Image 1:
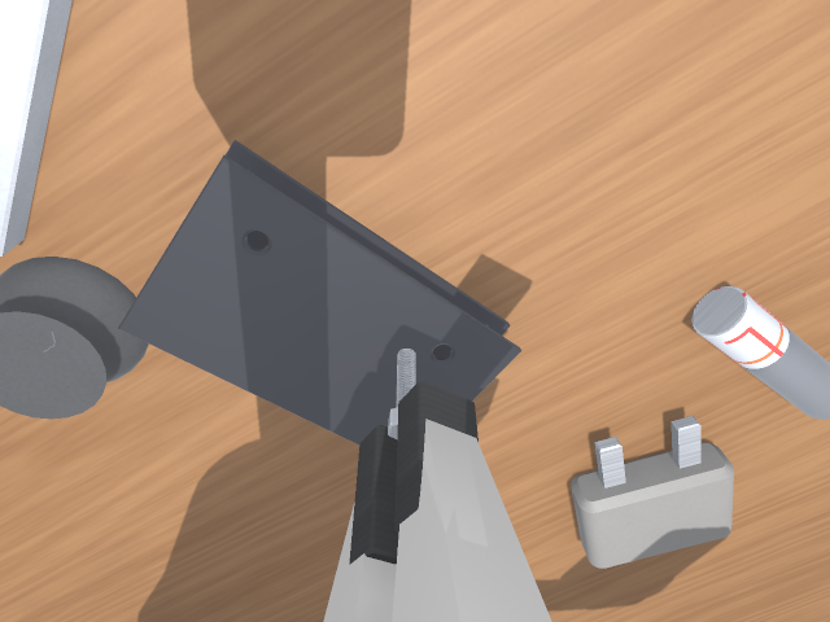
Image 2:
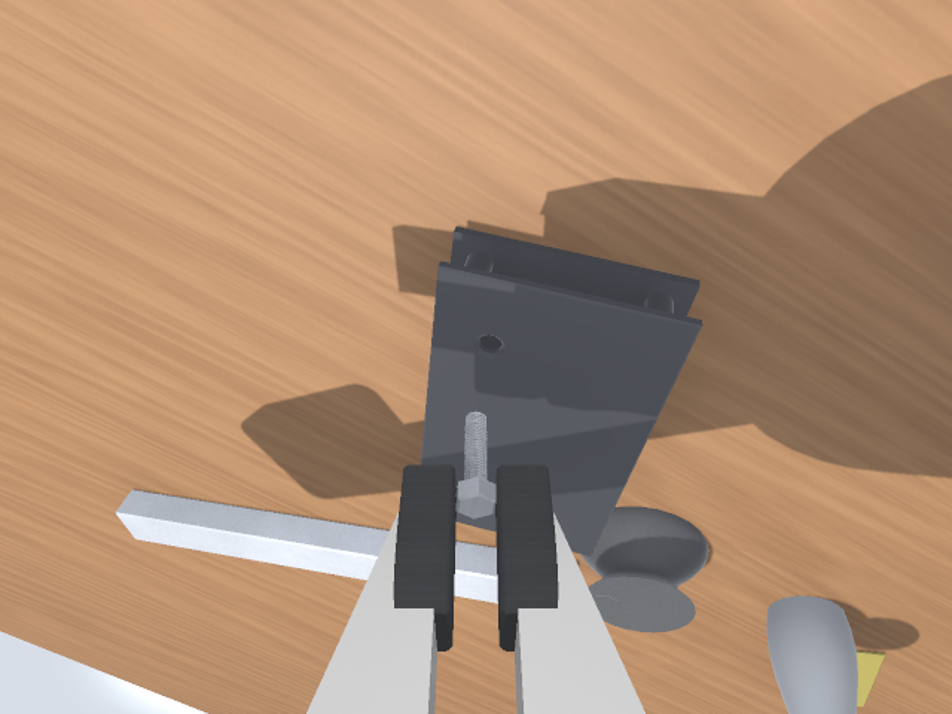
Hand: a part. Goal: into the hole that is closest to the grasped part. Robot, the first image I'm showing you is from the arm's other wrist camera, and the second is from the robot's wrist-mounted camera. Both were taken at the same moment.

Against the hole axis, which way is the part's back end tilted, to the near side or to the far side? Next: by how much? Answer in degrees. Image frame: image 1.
10° to the far side
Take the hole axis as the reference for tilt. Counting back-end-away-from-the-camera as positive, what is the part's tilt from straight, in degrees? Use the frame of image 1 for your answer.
10 degrees
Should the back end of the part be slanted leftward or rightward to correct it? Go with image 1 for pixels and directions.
It should be slanted rightward.
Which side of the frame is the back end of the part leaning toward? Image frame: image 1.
Left
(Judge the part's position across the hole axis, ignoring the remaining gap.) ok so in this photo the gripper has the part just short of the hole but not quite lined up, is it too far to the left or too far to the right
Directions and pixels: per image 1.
too far to the left
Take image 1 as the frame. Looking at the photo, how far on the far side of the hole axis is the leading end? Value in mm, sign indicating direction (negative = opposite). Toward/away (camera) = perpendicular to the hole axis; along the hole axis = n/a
-7.7
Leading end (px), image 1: x=406, y=354
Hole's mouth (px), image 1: x=442, y=354
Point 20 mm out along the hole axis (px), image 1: x=457, y=412
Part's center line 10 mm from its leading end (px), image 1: x=406, y=391
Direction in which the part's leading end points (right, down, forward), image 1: [0.00, -0.67, 0.74]
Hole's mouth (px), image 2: x=489, y=346
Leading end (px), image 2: x=475, y=418
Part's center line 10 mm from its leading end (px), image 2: x=475, y=460
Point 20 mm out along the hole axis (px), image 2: x=464, y=428
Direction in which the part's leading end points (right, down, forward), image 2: [0.00, -0.67, 0.74]
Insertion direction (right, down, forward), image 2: [0.22, -0.67, 0.71]
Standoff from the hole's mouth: 8.1 mm
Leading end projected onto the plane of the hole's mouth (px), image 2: x=484, y=387
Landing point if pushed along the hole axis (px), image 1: x=403, y=333
